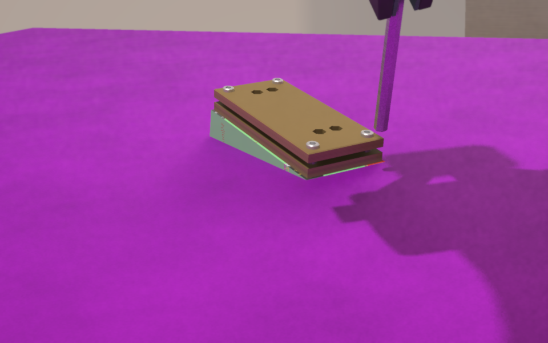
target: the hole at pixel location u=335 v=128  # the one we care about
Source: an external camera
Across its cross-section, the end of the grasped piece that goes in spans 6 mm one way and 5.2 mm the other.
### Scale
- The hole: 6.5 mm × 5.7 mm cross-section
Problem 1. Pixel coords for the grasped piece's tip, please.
x=380, y=129
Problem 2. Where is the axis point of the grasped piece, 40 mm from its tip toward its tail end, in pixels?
x=391, y=40
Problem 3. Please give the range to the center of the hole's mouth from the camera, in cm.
37.2 cm
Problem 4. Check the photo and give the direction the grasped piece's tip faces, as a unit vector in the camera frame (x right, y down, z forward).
[-0.05, 0.88, 0.47]
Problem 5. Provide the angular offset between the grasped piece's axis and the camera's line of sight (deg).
65°
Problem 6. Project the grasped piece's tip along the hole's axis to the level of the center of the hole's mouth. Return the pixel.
x=378, y=150
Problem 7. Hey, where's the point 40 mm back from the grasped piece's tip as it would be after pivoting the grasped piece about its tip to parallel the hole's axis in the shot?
x=388, y=38
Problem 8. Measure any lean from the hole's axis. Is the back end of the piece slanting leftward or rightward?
It slants rightward.
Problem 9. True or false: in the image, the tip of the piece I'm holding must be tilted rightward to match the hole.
True
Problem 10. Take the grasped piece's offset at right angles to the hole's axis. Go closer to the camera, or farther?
Farther.
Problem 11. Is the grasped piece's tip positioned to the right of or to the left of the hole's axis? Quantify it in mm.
Right, 19.7 mm
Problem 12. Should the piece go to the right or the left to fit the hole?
It should go to the left.
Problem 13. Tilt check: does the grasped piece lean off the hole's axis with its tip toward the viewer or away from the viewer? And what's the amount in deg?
Away, 3°
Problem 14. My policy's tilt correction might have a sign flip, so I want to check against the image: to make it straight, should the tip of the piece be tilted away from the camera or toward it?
The tip should be tilted toward the camera.
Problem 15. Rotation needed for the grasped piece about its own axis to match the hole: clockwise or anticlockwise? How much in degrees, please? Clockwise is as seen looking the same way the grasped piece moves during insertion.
Can't tell exactly from this view: probably between 0° and 34° anticlockwise. A closer look or another angle would help.
